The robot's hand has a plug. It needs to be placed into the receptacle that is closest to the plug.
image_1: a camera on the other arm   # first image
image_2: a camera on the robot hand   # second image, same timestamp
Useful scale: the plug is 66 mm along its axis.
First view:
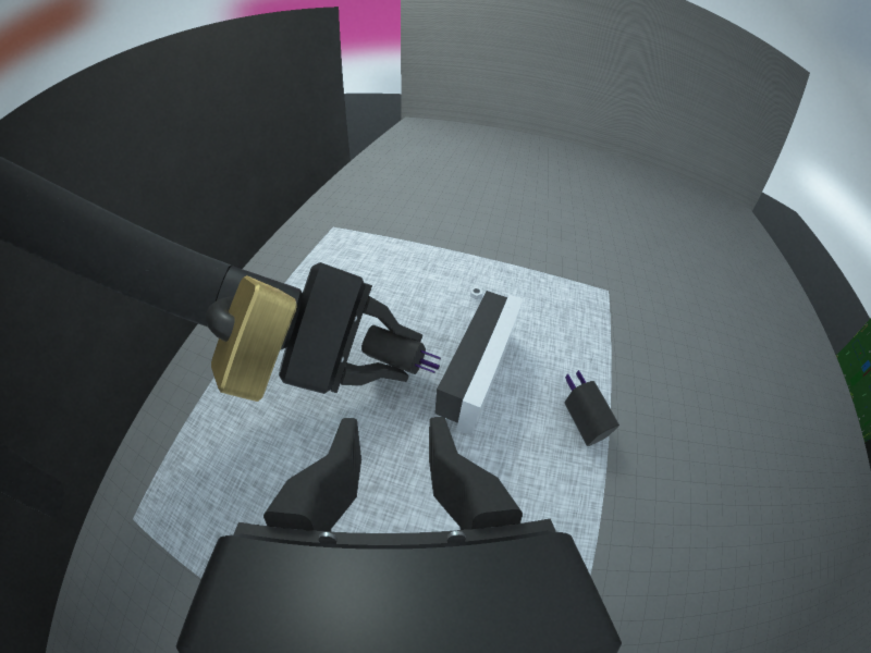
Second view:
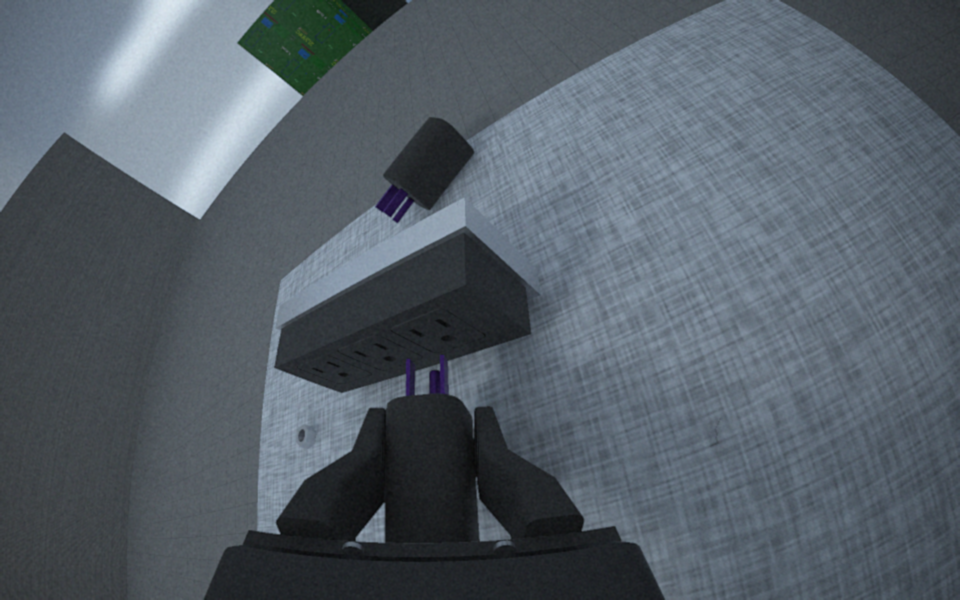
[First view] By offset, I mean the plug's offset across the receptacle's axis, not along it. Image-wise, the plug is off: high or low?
High

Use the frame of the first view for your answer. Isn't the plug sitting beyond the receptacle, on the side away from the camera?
Yes

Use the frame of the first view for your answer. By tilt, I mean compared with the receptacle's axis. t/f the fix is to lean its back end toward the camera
false

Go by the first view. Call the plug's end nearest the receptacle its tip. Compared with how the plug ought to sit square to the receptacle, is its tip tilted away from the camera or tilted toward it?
Away from the camera

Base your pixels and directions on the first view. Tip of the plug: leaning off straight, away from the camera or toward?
Away
